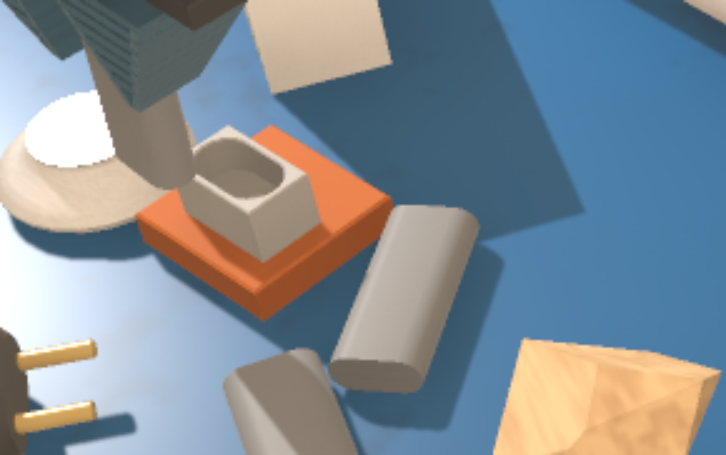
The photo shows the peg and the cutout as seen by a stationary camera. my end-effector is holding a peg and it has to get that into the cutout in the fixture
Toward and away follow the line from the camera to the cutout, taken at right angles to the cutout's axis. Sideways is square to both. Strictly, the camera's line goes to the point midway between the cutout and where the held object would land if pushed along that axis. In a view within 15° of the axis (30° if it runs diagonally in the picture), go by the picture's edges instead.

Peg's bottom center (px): (155, 159)
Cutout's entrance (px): (237, 167)
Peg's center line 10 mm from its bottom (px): (147, 129)
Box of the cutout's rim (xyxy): [192, 138, 283, 198]
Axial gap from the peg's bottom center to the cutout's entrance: 16.8 mm
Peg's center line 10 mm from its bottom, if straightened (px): (144, 126)
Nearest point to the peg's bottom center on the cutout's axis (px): (221, 114)
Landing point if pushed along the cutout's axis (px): (174, 213)

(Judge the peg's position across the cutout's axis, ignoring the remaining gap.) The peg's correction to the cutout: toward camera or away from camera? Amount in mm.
Away from camera, 9.4 mm.

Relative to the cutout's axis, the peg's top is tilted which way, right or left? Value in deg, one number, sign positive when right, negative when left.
2

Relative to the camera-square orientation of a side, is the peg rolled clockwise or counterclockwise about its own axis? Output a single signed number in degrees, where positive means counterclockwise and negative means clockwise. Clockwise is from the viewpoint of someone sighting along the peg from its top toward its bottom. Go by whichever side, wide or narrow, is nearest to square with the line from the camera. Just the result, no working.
27

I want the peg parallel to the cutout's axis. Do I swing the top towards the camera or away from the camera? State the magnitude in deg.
6° away

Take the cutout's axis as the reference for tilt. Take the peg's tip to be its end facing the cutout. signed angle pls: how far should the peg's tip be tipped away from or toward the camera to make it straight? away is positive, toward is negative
-6°
